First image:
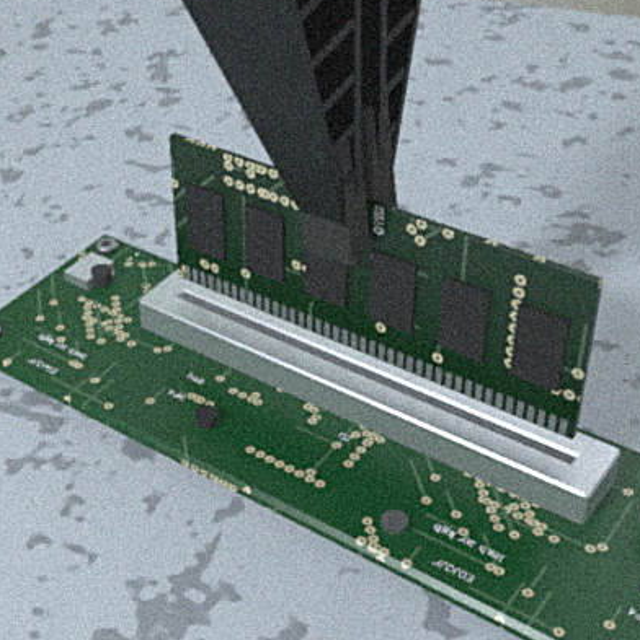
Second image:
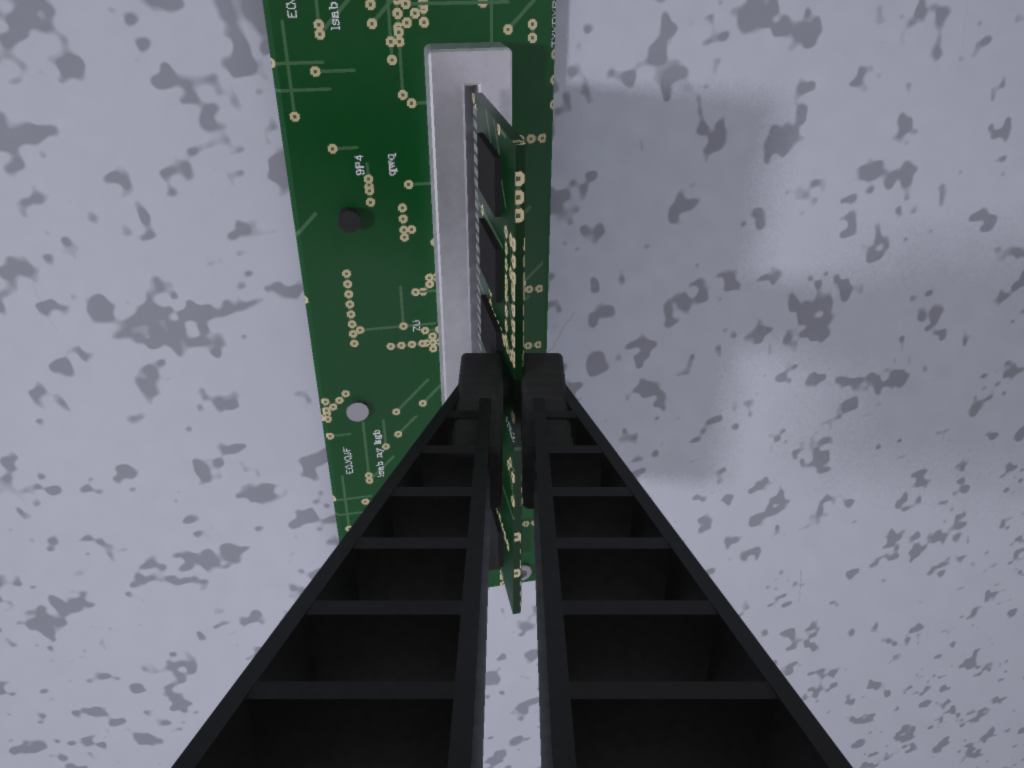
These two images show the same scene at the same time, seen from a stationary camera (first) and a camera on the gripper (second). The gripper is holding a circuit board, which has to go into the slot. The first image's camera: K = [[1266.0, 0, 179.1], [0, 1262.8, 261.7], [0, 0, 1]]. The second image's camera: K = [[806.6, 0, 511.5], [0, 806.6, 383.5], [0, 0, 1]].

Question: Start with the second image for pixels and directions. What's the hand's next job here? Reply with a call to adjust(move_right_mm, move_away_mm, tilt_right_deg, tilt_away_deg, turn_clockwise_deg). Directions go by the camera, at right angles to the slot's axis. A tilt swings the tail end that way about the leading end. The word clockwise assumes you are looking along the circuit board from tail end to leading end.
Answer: adjust(-0.2, 0.1, 0, 0, 0)
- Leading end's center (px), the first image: [358, 349]
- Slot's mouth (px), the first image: [358, 367]
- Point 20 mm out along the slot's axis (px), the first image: [361, 284]
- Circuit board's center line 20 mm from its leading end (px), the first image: [362, 264]
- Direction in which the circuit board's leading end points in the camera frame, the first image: [0.05, 0.82, 0.58]
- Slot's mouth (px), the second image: [476, 316]
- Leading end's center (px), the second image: [481, 325]
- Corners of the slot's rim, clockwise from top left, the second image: [464, 94], [478, 93], [486, 485], [475, 486]
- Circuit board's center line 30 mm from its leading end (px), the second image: [513, 406]
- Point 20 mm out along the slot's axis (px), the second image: [495, 364]
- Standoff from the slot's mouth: 4.5 mm
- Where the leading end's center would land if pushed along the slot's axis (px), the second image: [477, 315]
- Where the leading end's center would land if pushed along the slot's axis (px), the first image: [358, 367]
